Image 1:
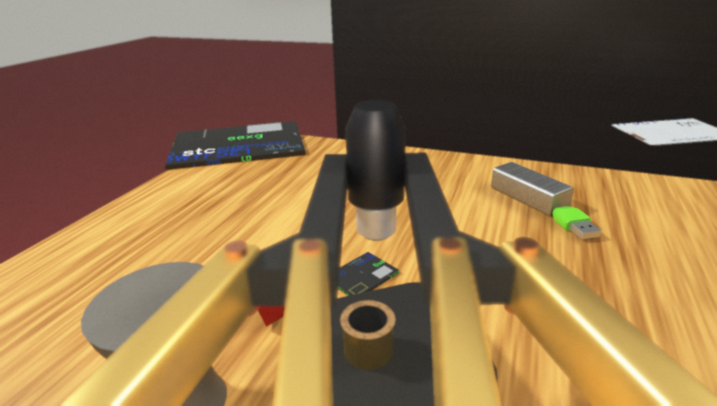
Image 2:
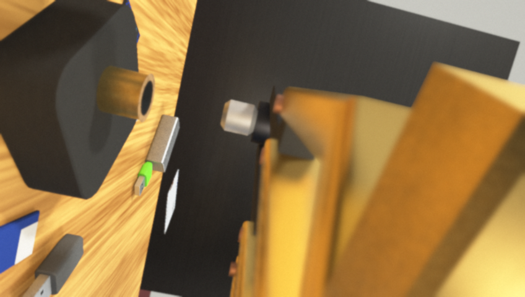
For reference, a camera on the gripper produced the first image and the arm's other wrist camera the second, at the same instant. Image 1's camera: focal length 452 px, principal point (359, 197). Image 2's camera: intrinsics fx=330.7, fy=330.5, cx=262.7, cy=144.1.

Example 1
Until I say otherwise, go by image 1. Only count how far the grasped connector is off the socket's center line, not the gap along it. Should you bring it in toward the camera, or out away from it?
In toward the camera
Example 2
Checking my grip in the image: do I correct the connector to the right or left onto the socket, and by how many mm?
Left, 3.4 mm
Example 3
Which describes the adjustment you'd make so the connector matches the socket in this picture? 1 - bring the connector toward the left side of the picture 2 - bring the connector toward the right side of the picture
1
